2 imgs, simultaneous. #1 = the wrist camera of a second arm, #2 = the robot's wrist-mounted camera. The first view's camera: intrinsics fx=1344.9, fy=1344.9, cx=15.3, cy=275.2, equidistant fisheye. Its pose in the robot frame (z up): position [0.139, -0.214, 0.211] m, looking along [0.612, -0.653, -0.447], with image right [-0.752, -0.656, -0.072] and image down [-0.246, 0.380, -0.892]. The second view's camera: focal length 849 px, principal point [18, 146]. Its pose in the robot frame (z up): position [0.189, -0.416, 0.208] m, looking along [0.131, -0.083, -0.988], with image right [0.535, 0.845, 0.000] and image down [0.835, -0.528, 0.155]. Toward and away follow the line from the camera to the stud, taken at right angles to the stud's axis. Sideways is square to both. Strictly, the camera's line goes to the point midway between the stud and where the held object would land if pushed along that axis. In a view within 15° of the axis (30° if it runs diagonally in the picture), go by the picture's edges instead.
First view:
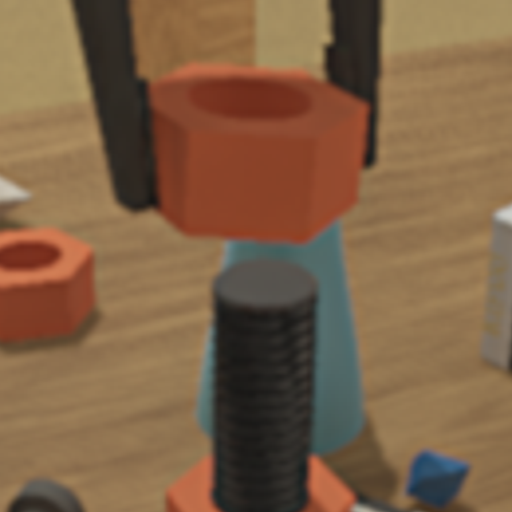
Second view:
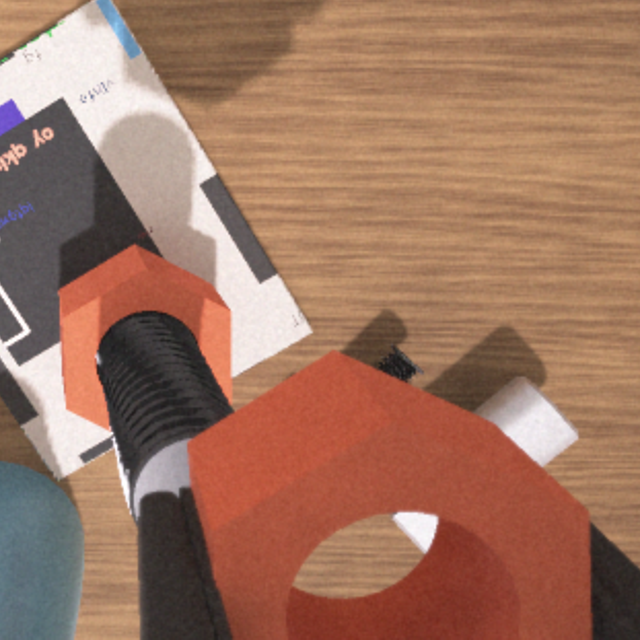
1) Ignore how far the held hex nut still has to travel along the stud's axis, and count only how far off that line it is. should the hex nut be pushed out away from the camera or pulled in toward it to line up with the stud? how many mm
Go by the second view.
pushed out away from the camera, 7.9 mm
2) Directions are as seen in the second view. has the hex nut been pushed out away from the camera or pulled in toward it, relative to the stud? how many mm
pulled in toward the camera, 7.9 mm
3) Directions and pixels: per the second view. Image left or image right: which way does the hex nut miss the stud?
Image right
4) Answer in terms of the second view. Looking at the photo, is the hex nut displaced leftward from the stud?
No
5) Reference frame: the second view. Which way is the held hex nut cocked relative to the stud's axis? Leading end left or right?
right
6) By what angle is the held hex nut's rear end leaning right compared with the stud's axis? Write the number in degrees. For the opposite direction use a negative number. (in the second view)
-3
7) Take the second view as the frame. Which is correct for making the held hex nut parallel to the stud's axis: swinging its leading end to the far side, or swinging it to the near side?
near side
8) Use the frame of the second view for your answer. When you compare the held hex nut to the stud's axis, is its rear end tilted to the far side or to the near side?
near side
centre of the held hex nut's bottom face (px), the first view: [243, 198]
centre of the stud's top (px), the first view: [264, 281]
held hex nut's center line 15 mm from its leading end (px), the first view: [248, 125]
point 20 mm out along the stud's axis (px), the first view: [265, 195]
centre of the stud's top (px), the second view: [199, 499]
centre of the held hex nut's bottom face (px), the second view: [342, 512]
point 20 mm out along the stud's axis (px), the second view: [229, 579]
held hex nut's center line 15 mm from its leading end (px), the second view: [383, 586]
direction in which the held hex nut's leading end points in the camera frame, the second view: [0.06, -0.13, 0.99]
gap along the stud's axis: 27.4 mm
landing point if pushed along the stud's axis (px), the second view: [278, 413]
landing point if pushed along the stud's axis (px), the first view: [242, 323]
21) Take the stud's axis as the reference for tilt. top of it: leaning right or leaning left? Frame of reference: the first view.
right
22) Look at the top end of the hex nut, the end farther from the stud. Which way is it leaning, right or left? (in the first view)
Right
